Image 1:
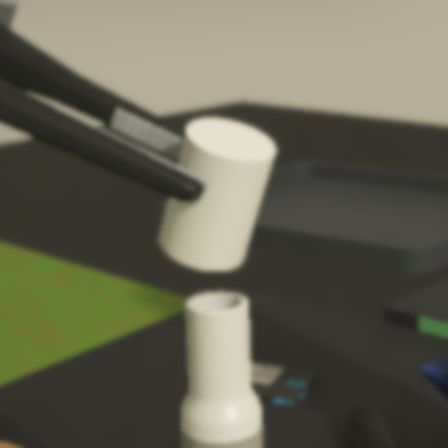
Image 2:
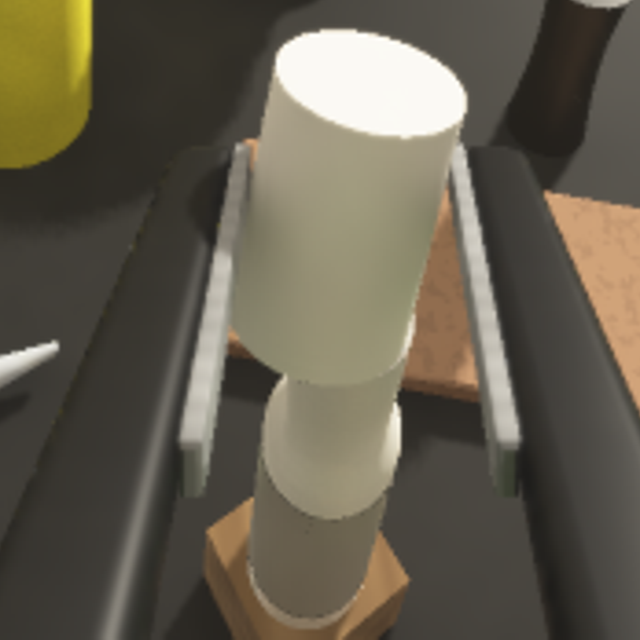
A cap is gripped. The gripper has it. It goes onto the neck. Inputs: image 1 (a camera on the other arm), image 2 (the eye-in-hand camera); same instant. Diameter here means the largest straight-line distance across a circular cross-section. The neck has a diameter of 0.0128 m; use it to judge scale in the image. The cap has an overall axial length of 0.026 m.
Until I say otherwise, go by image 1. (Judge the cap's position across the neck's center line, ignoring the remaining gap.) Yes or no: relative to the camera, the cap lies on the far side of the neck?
Yes
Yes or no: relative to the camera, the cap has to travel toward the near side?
Yes
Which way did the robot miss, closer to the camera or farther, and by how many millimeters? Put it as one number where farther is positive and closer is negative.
+6.8 mm
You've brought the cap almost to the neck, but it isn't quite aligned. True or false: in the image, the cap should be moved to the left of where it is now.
False
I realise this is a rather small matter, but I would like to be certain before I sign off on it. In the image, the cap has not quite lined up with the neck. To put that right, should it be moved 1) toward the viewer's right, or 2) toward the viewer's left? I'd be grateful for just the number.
1
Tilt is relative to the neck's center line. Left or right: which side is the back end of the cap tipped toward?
Right
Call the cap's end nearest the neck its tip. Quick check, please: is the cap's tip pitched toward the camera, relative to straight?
No
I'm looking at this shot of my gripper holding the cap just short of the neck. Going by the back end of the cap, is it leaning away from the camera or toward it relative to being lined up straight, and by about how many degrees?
Toward the camera, 15°
